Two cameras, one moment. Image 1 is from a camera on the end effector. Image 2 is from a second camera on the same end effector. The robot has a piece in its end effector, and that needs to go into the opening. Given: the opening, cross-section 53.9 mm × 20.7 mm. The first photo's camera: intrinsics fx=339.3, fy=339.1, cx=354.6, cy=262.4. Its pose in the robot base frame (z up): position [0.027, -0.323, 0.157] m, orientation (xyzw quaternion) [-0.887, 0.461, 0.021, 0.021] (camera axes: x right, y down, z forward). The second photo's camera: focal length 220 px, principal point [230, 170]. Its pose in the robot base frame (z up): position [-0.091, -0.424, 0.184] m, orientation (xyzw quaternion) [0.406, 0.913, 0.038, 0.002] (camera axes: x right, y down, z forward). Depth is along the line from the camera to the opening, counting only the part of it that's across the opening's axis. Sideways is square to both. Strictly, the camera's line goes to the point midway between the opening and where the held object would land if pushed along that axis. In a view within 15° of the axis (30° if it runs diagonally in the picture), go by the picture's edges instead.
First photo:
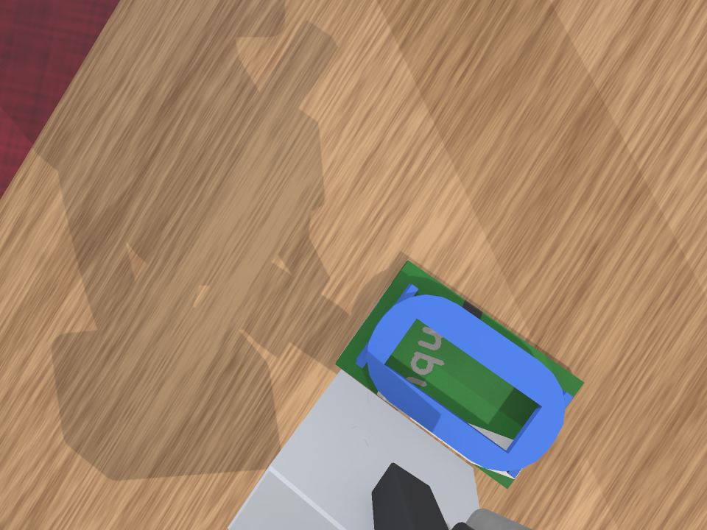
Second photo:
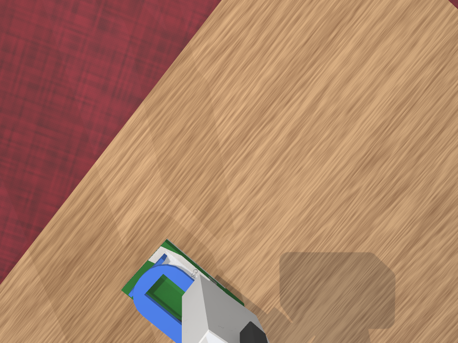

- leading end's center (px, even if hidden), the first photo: [390, 435]
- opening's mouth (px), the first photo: [462, 385]
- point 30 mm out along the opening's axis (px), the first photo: [490, 423]
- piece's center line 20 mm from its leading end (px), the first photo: [380, 476]
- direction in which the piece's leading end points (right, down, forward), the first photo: [0.23, -0.06, 0.97]
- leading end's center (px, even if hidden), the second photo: [220, 305]
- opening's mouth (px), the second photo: [182, 307]
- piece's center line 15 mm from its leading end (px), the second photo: [224, 321]
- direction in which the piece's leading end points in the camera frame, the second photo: [-0.21, -0.01, 0.98]
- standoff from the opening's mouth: 11.9 mm
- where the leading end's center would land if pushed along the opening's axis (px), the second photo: [220, 294]
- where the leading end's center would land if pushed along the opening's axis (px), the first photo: [388, 419]
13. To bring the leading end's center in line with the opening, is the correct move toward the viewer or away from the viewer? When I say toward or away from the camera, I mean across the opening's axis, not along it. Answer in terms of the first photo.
toward
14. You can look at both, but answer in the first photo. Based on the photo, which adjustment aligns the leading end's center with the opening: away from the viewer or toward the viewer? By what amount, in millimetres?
toward, 2.8 mm
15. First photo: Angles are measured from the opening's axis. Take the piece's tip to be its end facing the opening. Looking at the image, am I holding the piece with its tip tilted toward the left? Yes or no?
No
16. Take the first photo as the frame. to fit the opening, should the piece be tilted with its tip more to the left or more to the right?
left
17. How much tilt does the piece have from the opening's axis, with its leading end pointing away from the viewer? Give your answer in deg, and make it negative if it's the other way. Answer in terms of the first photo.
-1
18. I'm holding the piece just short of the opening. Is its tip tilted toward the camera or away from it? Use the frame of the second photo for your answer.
Away from the camera.
